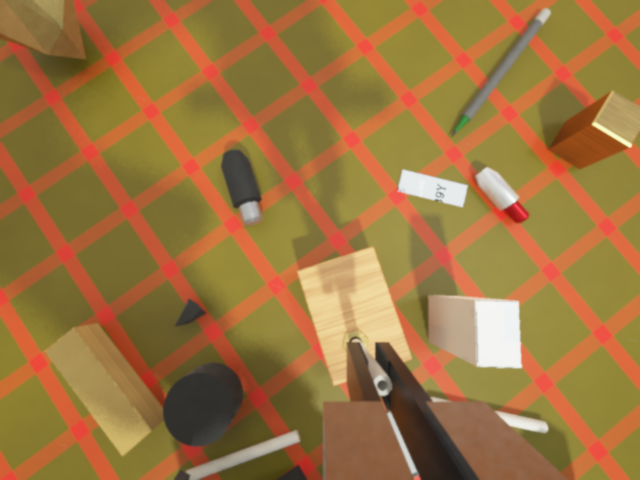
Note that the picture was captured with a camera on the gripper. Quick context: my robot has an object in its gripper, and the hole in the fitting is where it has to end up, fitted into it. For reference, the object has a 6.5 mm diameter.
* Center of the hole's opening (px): [355, 343]
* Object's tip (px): [356, 345]
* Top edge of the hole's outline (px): [355, 336]
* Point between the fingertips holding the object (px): [367, 362]
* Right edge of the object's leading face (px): [362, 345]
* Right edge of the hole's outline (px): [362, 343]
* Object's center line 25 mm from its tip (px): [362, 355]
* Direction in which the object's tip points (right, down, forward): [0.00, 0.12, 0.99]
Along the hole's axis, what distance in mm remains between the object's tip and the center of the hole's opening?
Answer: Can't tell exactly from nearly end-on: probably 0 to 7 mm. A look from the side would help.
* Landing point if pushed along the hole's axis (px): [355, 344]
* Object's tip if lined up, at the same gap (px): [356, 344]
